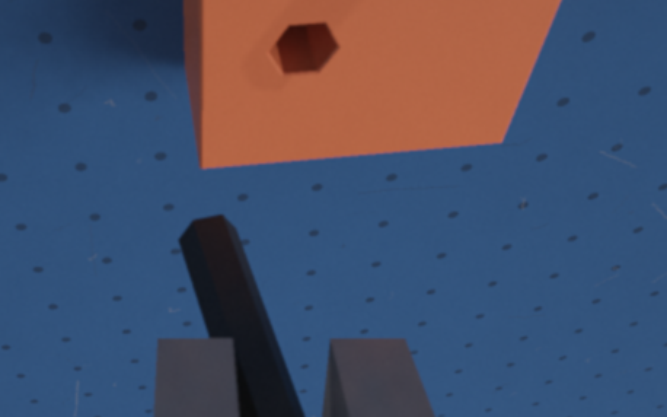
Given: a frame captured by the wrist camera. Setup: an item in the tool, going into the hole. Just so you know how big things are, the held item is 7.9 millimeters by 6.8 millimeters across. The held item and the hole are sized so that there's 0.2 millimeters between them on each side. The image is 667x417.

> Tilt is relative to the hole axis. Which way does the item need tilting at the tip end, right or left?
Right
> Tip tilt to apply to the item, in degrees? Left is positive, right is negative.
-9°
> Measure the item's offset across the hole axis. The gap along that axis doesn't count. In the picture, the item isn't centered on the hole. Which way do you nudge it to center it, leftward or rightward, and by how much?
Rightward, 16 mm
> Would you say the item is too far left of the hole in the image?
Yes
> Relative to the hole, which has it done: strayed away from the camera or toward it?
away
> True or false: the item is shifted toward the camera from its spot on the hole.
False
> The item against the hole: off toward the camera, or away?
away
